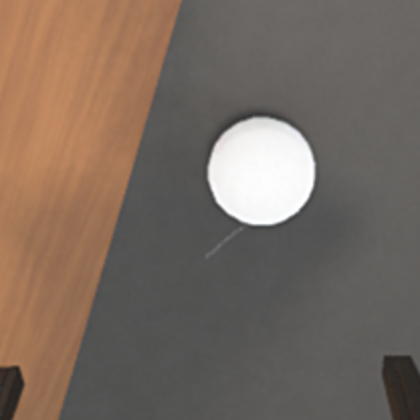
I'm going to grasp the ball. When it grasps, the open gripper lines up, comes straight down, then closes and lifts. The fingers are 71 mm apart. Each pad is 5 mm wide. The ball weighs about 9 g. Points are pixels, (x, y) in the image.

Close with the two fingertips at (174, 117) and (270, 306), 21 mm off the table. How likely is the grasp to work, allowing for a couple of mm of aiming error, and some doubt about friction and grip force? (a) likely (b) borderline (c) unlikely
c
